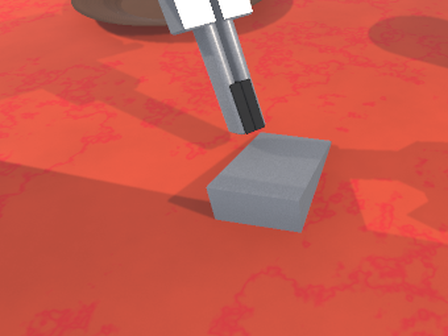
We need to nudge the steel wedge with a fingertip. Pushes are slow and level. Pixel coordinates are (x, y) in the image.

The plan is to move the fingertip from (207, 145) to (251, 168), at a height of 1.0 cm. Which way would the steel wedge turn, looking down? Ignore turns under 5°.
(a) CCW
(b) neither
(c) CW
b
